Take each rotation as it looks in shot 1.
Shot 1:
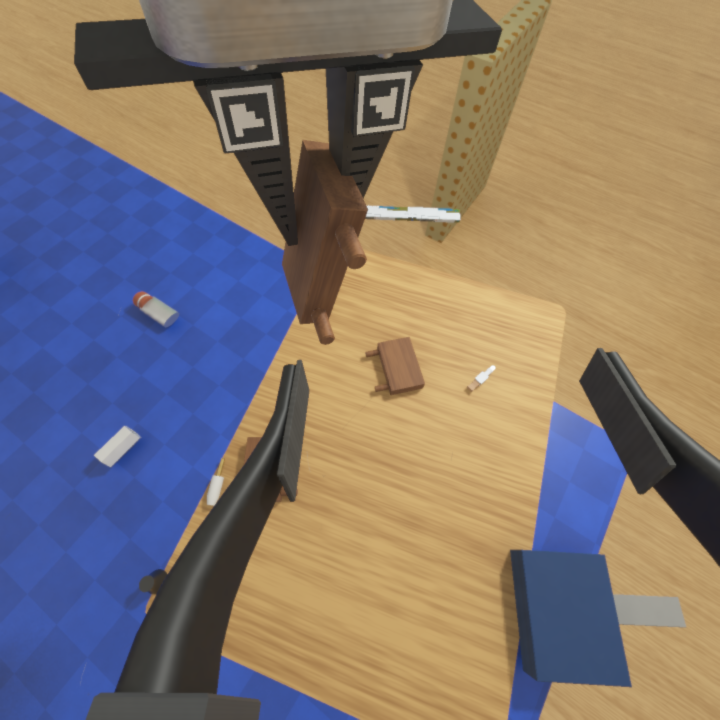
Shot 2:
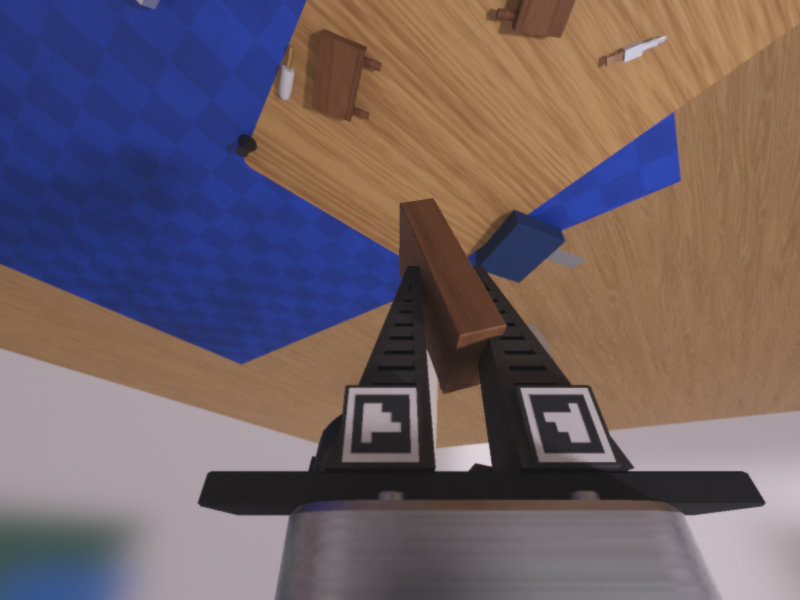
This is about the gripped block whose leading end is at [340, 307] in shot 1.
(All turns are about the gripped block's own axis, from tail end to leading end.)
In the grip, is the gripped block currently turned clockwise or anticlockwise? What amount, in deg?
Clockwise, 15°
